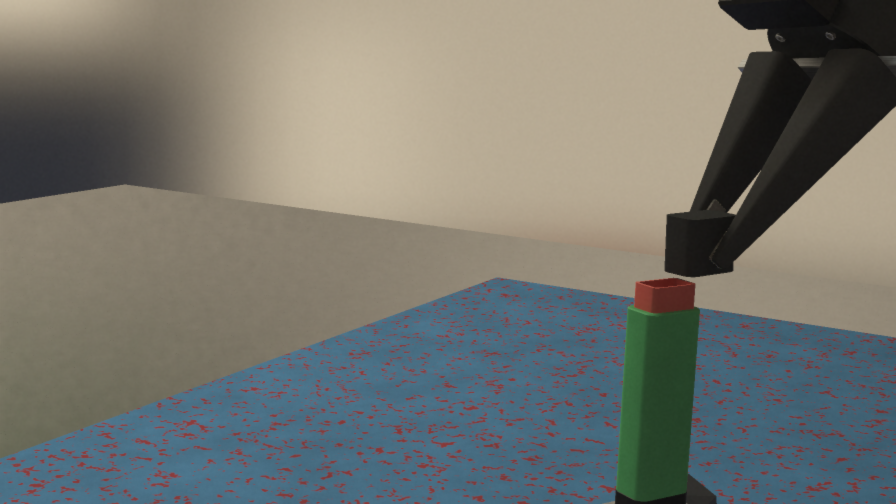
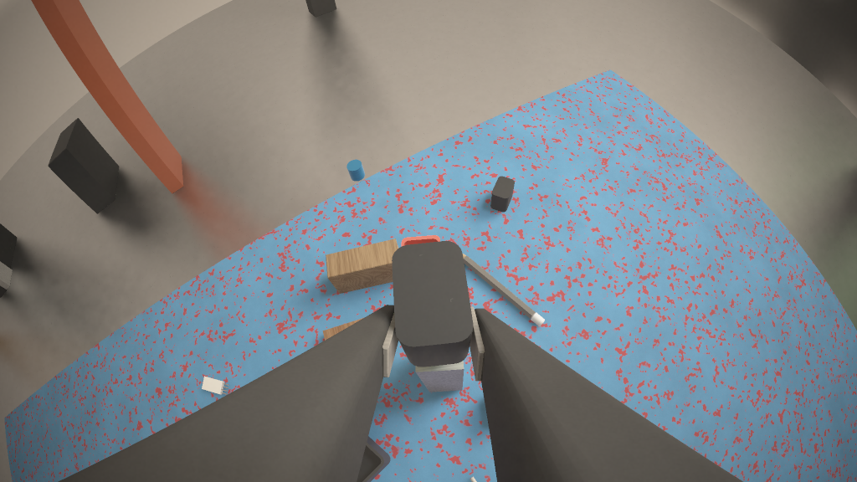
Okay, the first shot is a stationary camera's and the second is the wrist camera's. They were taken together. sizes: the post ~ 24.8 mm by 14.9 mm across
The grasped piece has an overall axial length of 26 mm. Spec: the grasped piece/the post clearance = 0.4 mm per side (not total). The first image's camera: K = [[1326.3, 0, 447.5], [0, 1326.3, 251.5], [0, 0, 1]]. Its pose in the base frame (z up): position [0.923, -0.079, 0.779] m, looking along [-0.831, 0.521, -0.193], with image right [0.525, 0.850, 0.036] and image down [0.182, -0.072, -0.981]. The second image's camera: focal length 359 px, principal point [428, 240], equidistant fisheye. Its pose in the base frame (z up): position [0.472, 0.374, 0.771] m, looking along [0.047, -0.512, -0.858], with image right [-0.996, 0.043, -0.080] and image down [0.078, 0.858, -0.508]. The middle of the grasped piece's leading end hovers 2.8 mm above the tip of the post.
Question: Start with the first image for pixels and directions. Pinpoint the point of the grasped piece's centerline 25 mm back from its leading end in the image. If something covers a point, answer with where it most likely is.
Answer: [701, 217]
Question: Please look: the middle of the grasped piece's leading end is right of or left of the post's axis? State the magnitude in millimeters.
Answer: right, 14.4 mm
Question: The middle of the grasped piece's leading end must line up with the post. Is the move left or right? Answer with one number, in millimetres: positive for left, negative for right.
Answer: 14.4
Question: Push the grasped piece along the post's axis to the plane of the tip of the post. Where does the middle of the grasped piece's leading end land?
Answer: [698, 277]
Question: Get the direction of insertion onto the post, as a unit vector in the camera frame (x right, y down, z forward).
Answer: [-0.04, 0.98, 0.19]
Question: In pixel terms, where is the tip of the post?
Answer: [665, 282]
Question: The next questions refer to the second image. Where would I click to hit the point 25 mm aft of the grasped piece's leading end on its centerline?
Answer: [430, 292]
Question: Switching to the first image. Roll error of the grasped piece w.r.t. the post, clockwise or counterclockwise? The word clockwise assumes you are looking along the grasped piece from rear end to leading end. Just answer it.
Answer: counterclockwise
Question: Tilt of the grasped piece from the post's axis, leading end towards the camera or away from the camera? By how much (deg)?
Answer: 0 degrees
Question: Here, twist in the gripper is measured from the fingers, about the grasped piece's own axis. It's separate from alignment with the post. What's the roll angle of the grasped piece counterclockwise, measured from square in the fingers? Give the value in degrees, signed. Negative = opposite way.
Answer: 8
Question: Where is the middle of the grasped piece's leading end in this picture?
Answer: [698, 271]
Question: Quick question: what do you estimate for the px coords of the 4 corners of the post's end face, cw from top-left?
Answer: [633, 281], [675, 277], [697, 283], [655, 288]
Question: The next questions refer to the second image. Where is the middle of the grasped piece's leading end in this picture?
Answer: [434, 322]
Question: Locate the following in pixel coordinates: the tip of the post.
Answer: [421, 265]
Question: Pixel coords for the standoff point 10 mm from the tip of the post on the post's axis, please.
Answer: [418, 251]
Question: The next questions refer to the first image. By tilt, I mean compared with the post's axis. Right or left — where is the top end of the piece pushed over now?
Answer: It is pushed over to the left.
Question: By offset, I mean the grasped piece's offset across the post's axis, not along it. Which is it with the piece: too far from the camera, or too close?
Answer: Too far from the camera, 18.3 mm.
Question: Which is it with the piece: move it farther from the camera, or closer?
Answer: Move it closer to the camera, 18.3 mm.
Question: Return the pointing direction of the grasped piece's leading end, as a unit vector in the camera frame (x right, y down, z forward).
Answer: [-0.01, 0.98, 0.18]
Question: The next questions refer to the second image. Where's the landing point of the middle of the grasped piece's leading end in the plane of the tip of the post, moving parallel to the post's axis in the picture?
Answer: [435, 324]
